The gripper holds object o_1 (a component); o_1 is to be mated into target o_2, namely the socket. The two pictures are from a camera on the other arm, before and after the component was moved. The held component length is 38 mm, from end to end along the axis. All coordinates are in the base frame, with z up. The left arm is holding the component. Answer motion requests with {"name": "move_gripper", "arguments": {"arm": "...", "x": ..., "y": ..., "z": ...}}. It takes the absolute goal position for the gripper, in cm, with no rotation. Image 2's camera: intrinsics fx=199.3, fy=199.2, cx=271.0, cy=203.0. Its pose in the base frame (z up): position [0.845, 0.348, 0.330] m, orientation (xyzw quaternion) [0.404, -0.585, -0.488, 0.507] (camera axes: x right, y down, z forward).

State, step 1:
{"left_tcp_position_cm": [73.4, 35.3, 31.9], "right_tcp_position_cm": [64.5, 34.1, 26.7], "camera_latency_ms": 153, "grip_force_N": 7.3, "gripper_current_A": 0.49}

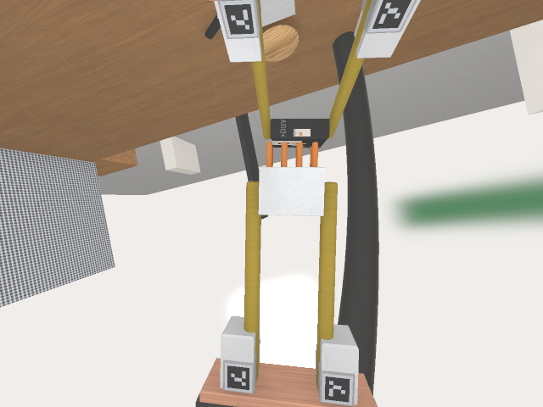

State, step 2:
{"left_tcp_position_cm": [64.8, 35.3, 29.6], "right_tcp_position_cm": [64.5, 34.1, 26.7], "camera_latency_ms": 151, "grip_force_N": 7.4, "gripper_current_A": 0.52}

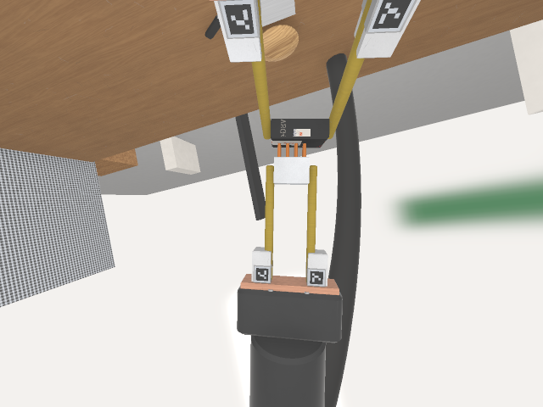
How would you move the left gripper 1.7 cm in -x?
{"name": "move_gripper", "arguments": {"arm": "left", "x": 63.1, "y": 35.3, "z": 29.6}}
